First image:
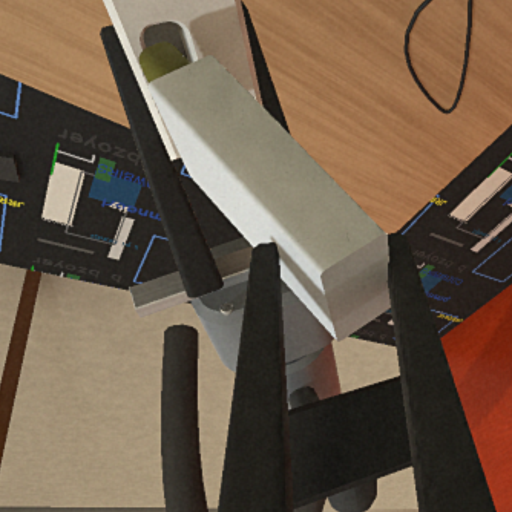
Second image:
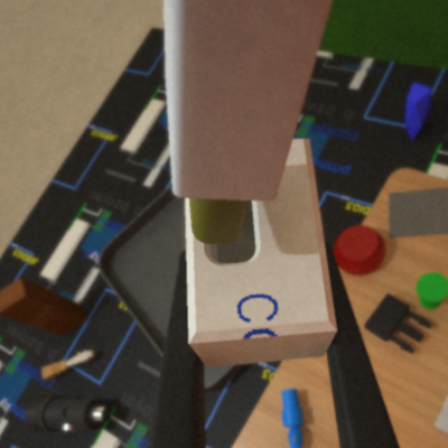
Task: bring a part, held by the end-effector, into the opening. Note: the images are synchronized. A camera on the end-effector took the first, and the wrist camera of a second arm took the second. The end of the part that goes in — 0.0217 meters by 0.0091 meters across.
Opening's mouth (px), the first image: (176, 69)
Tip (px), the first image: (170, 86)
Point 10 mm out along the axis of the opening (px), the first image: (187, 95)
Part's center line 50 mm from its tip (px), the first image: (280, 205)
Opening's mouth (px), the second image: (230, 214)
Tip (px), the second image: (212, 200)
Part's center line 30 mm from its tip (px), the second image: (228, 50)
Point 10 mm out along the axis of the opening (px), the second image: (224, 183)
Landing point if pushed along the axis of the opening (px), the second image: (216, 215)
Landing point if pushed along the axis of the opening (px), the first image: (164, 73)
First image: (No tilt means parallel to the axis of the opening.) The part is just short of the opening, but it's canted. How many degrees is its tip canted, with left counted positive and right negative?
+13°
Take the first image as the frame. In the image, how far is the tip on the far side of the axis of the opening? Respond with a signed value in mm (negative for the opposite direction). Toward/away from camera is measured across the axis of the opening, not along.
-0.1
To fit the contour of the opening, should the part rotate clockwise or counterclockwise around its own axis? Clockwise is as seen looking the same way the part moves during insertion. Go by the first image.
Clockwise
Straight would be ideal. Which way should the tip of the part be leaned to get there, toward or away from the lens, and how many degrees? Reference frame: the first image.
Toward the lens, 3°
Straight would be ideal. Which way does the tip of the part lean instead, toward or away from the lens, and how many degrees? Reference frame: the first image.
Away from the lens, 3°
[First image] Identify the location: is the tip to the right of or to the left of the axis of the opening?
Left
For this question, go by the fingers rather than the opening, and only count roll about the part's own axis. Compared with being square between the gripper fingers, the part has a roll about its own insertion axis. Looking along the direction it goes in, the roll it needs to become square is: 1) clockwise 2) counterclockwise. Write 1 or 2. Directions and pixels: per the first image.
1
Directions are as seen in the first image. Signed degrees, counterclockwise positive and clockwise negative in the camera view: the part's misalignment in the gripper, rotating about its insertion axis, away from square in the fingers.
5°
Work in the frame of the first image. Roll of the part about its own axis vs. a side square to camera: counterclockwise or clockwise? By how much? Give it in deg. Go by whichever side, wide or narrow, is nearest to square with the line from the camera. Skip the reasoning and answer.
Clockwise, 19°
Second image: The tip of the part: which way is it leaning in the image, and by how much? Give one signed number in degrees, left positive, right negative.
13°
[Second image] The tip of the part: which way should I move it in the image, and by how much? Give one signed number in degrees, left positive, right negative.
-13°
